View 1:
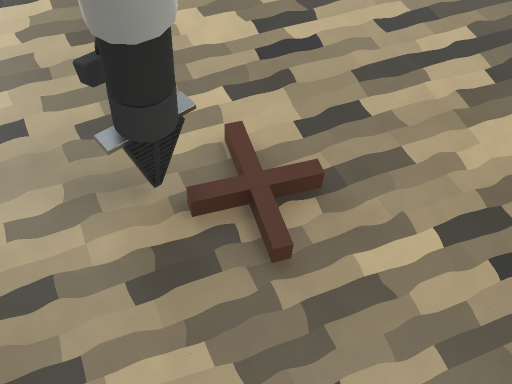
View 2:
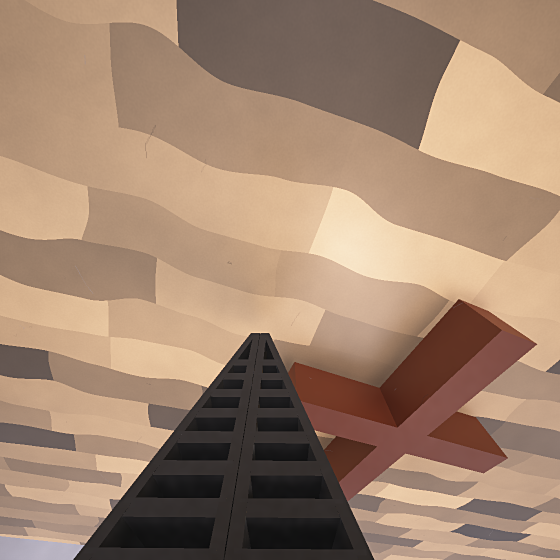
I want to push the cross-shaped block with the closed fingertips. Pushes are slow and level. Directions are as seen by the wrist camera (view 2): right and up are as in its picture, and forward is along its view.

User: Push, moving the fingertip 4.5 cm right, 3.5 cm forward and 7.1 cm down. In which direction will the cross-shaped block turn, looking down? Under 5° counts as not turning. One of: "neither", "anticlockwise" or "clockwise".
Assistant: anticlockwise

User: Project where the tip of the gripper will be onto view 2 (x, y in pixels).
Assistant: [336, 439]

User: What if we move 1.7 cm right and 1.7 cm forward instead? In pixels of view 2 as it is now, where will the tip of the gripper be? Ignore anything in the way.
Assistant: [294, 334]

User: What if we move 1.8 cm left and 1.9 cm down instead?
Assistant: [223, 382]

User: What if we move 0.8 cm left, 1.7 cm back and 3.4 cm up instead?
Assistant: [237, 272]
